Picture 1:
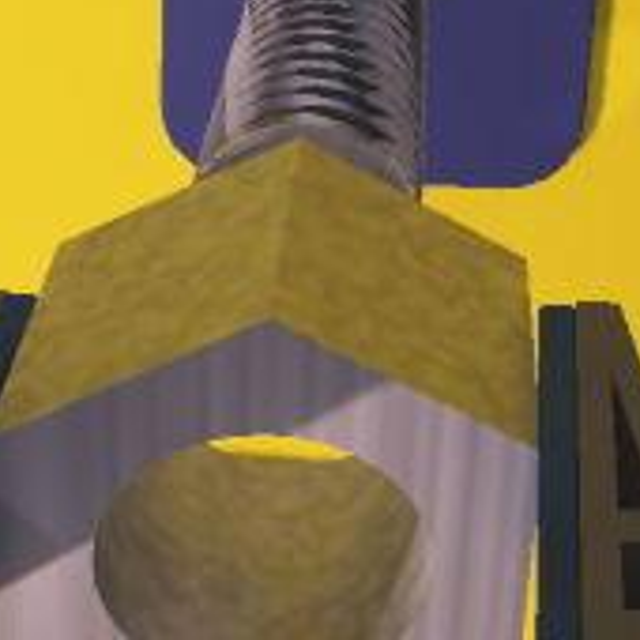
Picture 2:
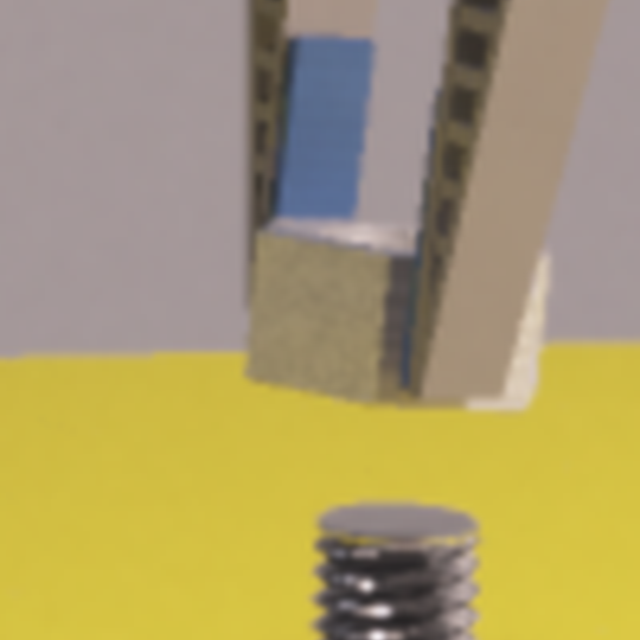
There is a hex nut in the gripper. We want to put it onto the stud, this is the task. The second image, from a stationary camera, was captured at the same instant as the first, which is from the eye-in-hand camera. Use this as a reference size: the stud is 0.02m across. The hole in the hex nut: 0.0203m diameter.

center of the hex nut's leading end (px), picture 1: (291, 355)
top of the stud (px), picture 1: (302, 233)
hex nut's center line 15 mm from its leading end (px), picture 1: (267, 538)
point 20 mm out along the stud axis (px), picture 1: (274, 410)
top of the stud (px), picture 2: (398, 518)
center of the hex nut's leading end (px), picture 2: (392, 385)
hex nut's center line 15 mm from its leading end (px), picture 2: (404, 257)
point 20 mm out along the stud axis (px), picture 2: (403, 349)
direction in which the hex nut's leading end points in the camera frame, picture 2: [-0.10, 0.98, 0.17]
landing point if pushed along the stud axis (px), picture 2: (388, 517)
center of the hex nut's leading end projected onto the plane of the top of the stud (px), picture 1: (311, 224)

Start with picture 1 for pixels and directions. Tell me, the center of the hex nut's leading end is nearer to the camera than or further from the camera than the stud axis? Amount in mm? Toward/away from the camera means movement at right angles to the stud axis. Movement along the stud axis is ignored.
nearer, 1.0 mm

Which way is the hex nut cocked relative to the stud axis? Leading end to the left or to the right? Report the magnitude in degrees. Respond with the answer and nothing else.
left, 1°

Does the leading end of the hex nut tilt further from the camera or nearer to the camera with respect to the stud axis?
nearer

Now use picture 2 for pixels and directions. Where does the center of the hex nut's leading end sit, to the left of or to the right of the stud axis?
left

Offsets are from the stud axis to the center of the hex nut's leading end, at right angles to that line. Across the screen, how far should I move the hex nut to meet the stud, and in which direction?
1.2 mm to the right
